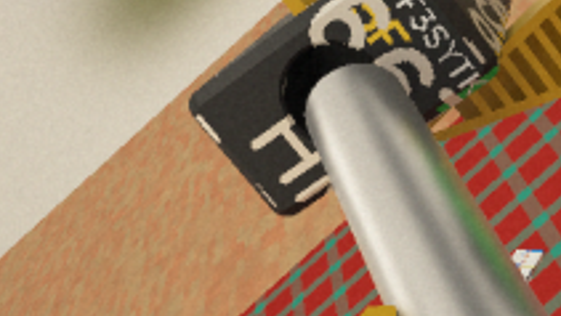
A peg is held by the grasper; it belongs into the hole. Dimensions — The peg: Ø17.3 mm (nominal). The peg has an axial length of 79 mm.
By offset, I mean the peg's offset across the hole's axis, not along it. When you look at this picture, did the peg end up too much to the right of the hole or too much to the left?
right
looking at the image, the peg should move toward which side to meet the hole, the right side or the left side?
the left side
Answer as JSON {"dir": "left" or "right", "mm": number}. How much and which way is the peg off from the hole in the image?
{"dir": "right", "mm": 4.0}
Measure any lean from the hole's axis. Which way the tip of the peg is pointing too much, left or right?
It points too much to the left.
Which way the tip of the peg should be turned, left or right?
It should be turned to the right.
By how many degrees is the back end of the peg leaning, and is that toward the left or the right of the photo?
24°, toward the right.
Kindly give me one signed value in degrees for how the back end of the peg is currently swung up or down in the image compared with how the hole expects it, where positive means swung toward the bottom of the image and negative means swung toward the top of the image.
+12°
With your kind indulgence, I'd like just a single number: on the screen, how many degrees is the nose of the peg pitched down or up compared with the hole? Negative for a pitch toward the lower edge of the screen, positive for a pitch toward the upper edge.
+12°
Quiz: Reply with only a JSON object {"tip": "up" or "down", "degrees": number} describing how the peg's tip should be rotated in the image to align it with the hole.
{"tip": "down", "degrees": 12}
